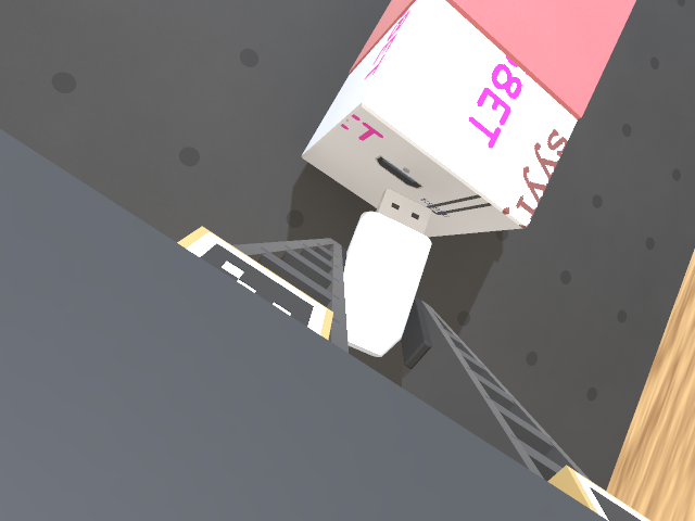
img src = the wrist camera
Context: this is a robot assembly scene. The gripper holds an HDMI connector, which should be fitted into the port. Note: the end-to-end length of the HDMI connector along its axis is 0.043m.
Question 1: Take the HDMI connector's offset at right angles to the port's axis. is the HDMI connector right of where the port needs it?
yes
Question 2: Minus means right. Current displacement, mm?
-5.8 mm
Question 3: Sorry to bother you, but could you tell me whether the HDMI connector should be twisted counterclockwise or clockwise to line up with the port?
Clockwise
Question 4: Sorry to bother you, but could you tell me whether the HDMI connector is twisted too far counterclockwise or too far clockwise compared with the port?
Counterclockwise
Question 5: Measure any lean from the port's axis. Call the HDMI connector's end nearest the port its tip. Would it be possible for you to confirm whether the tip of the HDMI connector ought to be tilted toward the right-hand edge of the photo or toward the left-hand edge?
It ought to be tilted toward the right-hand edge.
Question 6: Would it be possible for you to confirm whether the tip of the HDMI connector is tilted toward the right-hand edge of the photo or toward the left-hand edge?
It is tilted toward the left-hand edge.
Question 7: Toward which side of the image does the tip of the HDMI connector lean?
Left
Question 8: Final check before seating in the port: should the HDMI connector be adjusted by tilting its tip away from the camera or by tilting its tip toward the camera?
It should be adjusted by tilting its tip 9° toward the camera.
